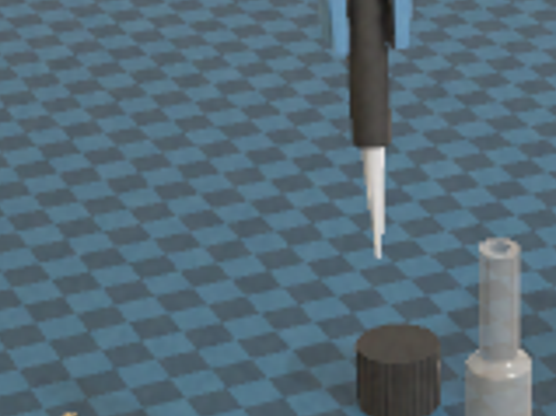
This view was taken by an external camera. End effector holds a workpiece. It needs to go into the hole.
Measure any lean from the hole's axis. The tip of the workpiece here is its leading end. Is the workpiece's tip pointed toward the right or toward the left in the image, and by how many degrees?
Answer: Toward the right, 2°
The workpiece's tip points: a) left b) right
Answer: b
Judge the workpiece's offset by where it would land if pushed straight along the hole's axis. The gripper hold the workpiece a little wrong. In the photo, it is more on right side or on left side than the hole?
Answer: Left side
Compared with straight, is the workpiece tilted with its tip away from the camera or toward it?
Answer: It's tilted with its tip toward the camera.
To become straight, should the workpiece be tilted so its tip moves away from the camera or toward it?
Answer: It should be tilted so its tip moves away from the camera.
